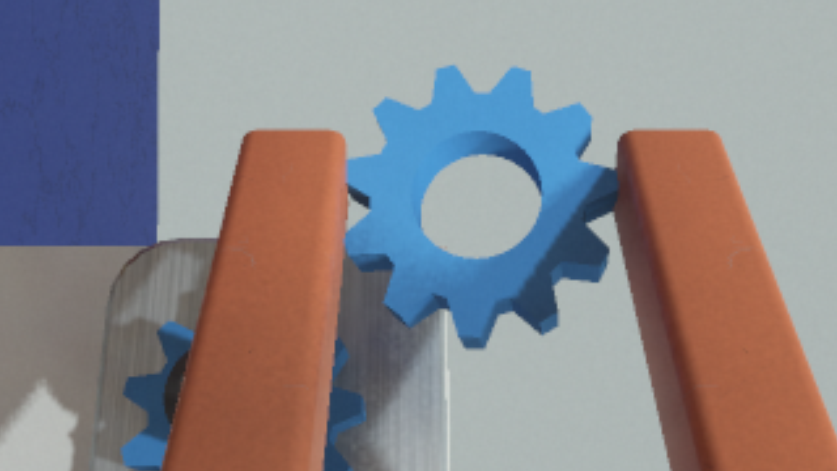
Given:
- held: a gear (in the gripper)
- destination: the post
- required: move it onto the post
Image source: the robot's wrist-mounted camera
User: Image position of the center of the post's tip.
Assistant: (216, 391)
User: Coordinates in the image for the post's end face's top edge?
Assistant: (218, 351)
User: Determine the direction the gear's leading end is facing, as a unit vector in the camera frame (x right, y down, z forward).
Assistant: [0.11, 0.38, 0.92]
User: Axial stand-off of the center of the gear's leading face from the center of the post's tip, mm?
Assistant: Hard to tell when looking along the axis: roughly 1 to 17 mm. A side view would settle it.
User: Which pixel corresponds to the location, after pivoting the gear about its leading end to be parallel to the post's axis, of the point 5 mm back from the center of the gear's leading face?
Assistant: (483, 202)
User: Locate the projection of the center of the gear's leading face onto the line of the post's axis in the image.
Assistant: (210, 387)
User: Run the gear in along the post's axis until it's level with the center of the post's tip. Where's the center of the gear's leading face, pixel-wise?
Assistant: (480, 222)
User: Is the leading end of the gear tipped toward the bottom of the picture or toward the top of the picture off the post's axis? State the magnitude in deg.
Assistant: up, 1 deg
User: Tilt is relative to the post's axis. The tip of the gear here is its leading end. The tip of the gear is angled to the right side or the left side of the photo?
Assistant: It is angled to the right side.
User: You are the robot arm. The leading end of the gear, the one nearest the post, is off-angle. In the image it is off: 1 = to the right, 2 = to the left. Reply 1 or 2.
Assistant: 1
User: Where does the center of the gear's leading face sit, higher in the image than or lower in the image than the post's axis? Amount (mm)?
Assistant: higher, 21.3 mm
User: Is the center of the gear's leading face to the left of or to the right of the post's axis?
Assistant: right
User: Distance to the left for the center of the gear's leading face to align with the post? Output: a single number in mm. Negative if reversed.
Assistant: 32.7
